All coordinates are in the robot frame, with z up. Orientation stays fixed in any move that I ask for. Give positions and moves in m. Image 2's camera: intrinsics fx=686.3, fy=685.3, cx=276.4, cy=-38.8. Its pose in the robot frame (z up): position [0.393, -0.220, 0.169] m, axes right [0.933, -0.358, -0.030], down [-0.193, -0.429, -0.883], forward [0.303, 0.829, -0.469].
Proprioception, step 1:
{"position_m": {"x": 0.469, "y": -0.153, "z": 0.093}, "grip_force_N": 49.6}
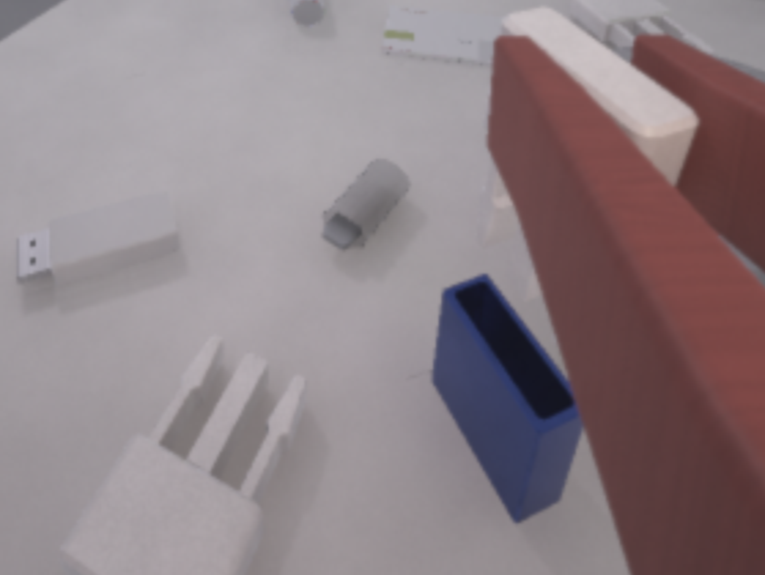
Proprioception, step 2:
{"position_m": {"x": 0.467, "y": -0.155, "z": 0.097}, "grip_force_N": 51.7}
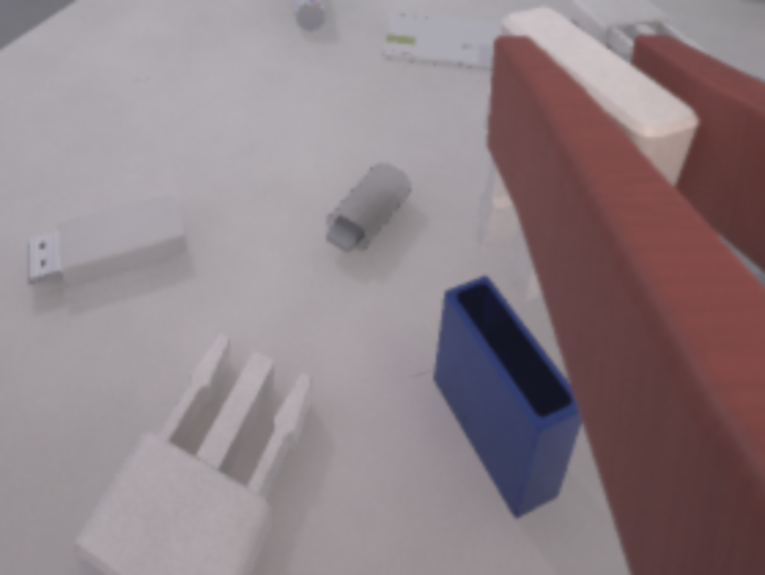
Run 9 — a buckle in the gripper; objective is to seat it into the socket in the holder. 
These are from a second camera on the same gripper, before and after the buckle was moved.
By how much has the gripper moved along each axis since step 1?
{"x": -0.002, "y": -0.002, "z": 0.004}
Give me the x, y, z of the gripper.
{"x": 0.467, "y": -0.155, "z": 0.097}
